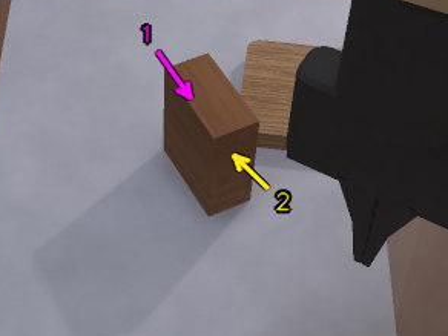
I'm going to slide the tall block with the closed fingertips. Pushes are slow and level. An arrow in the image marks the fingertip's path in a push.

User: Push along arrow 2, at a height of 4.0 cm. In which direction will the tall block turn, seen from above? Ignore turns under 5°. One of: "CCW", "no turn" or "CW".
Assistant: no turn
